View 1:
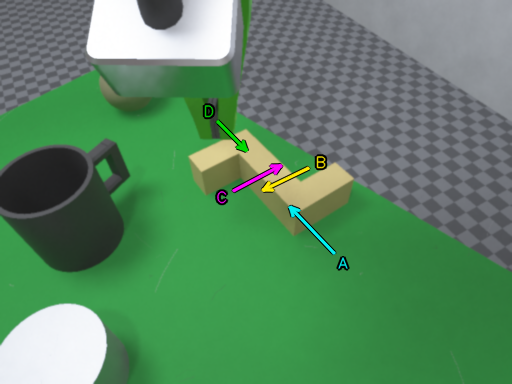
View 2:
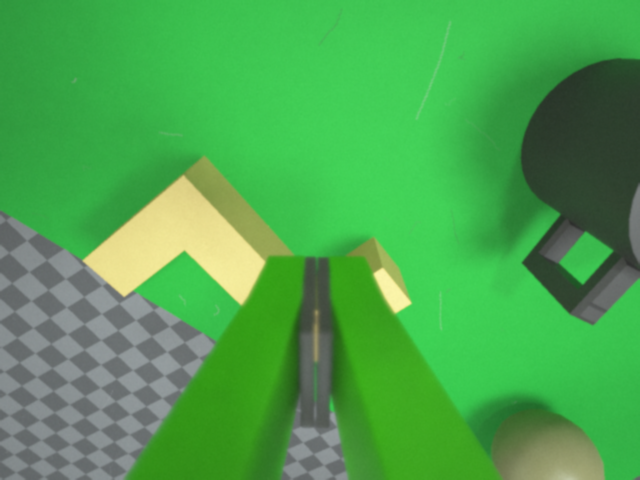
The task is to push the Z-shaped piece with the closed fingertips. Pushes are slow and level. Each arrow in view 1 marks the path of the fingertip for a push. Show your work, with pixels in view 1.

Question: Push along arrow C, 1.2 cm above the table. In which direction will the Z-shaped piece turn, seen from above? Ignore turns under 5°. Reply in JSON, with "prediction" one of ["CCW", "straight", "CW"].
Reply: Center of mass: [268, 179]
Path: [233, 190] to [280, 165]
Looking along the push, its line passes 1.1 cm left of the center of mass.
Pushing on the left turns it clockwise.
Answer: {"prediction": "CW"}
